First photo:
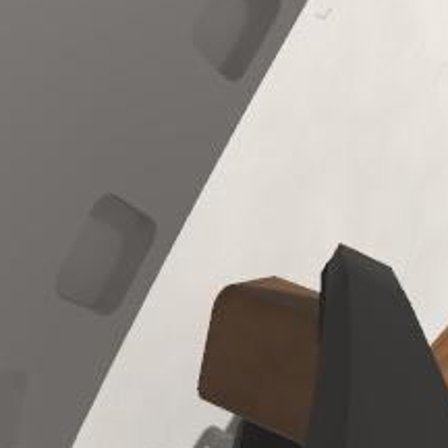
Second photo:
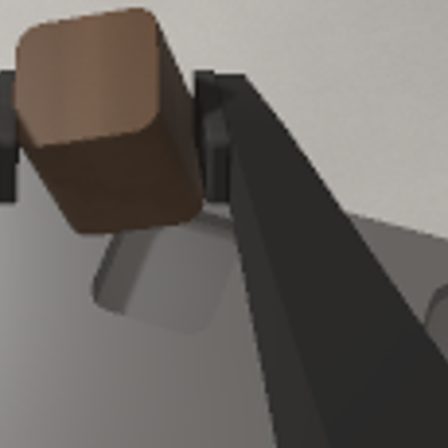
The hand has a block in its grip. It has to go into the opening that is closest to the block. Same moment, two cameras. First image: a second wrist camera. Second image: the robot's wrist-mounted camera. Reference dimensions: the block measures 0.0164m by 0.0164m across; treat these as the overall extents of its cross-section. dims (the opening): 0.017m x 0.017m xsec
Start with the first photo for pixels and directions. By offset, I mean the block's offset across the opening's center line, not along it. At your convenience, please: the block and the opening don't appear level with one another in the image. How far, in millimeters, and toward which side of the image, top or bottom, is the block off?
Toward the bottom, 1.4 mm
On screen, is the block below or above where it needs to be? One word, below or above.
below
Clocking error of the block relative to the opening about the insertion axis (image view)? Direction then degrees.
CCW 23 deg
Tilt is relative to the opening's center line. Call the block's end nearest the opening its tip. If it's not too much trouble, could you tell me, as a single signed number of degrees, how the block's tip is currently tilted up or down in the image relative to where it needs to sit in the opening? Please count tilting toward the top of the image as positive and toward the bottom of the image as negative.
-5°
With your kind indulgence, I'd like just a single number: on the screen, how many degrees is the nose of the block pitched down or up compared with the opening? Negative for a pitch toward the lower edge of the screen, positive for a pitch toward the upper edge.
-5°
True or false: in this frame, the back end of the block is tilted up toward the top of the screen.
True
